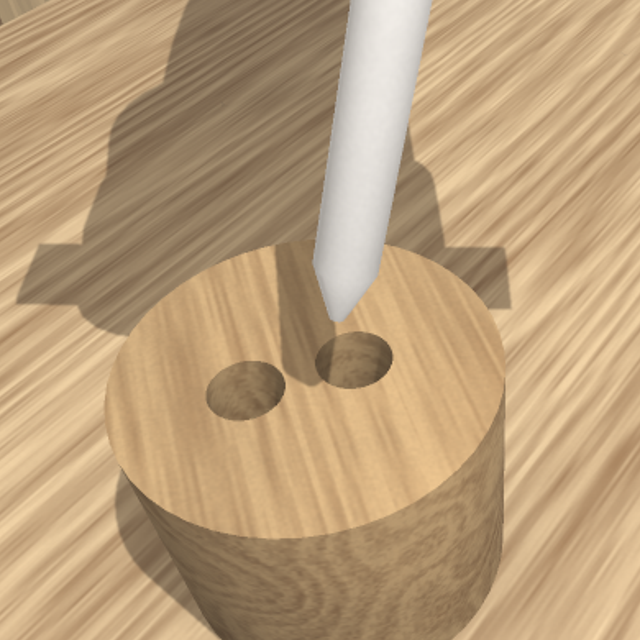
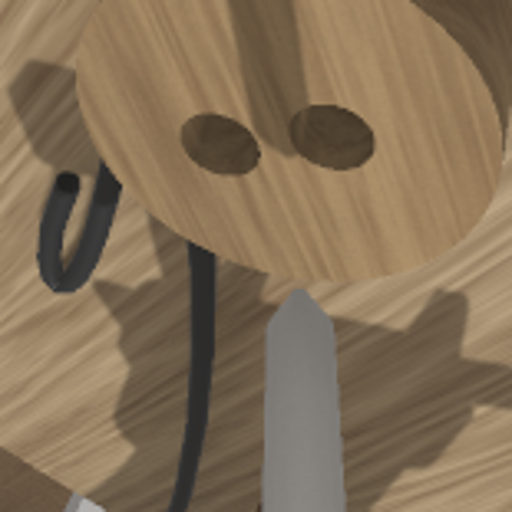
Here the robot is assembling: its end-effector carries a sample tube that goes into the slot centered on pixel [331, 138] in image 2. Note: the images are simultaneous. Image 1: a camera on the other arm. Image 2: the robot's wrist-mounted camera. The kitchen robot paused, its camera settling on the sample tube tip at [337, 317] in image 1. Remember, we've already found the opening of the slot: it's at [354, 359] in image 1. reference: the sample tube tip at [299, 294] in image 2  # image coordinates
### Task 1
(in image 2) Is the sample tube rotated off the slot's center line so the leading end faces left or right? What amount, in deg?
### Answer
12 degrees left

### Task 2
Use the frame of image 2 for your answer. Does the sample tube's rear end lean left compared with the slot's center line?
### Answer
No

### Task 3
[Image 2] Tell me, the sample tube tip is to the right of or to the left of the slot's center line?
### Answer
Right

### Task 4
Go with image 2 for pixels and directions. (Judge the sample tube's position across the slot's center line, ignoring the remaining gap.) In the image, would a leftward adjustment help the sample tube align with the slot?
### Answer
Yes

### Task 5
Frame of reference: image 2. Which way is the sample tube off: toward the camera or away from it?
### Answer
Away from the camera, 10.0 mm.

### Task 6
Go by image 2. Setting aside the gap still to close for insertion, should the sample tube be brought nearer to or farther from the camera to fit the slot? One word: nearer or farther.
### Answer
nearer

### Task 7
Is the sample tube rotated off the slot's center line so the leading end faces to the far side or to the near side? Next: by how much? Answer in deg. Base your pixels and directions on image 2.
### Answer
16 degrees to the far side
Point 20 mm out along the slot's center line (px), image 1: [335, 256]
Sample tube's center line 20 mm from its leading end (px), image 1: [362, 168]
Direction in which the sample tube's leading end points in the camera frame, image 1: [-0.22, 0.77, 0.60]
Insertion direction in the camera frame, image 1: [0.04, 0.62, 0.78]
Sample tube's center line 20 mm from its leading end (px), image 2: [301, 403]
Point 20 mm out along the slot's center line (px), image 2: [292, 246]
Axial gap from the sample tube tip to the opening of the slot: 18.9 mm
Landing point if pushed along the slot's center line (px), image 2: [334, 193]
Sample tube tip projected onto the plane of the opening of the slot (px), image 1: [355, 412]
